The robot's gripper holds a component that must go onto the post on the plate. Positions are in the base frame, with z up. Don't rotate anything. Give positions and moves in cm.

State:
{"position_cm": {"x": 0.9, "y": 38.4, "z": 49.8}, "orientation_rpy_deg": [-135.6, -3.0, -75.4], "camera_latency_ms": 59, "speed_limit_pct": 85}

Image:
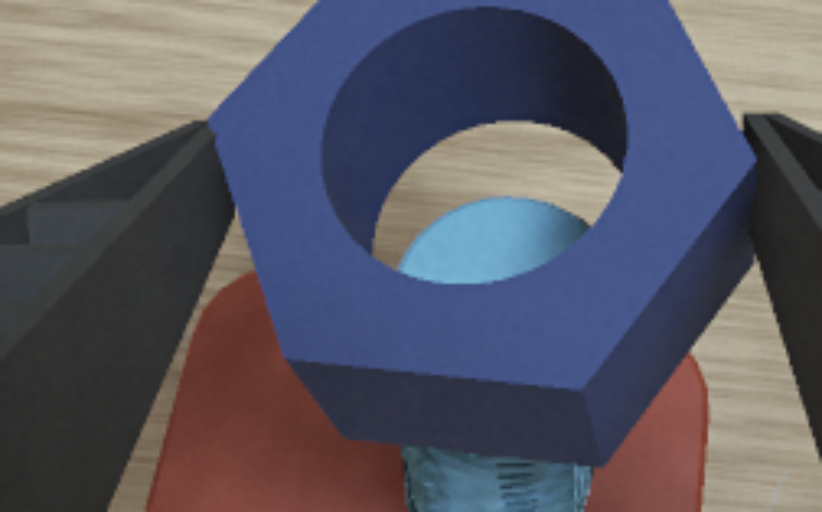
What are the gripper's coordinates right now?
{"x": 0.9, "y": 38.4, "z": 49.8}
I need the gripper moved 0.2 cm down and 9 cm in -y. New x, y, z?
{"x": 0.9, "y": 29.4, "z": 49.6}
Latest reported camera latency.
59 ms
